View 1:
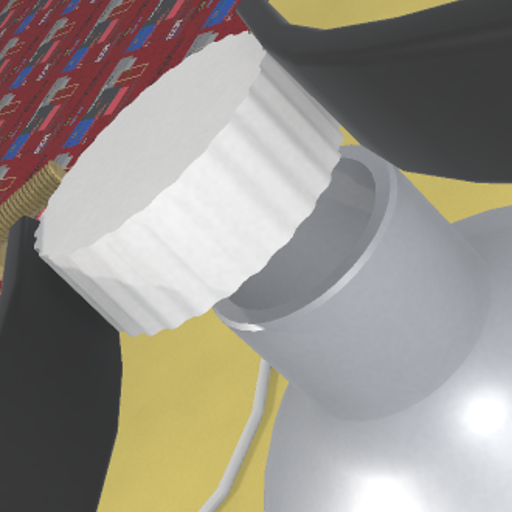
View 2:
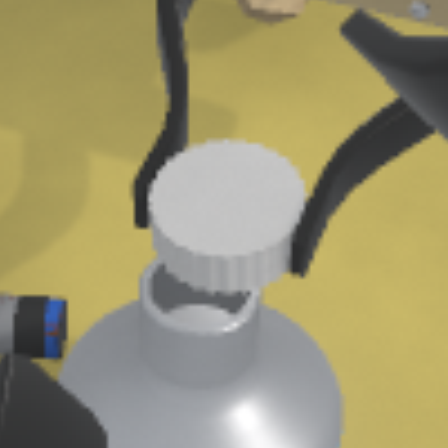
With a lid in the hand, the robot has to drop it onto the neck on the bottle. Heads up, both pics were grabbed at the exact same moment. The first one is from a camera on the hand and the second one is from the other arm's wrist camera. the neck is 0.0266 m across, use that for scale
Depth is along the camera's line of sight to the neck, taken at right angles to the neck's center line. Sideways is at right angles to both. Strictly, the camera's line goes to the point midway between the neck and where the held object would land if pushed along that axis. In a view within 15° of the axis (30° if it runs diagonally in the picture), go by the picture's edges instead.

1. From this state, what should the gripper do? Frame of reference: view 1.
Tilt the lid's upper end 7° toward the viewer, pivoting on its leading end. Shift the lid 0.005 m toward the top of the picture and 0.006 m away from the viewer. Then slide it straight on.
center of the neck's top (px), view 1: [295, 231]
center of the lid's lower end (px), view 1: [220, 217]
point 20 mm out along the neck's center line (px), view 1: [179, 118]
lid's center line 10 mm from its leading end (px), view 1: [156, 152]
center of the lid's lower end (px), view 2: [227, 233]
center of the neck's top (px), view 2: [199, 286]
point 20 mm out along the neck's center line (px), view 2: [201, 219]
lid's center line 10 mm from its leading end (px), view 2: [226, 201]
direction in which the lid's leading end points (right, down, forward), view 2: [0.10, 0.66, 0.74]
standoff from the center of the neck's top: 0.011 m
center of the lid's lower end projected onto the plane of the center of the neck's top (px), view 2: [226, 270]
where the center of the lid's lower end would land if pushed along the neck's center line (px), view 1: [287, 281]
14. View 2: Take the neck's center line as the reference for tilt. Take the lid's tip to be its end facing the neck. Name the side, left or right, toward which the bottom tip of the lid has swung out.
right
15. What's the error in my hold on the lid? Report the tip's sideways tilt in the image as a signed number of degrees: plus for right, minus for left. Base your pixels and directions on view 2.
3°
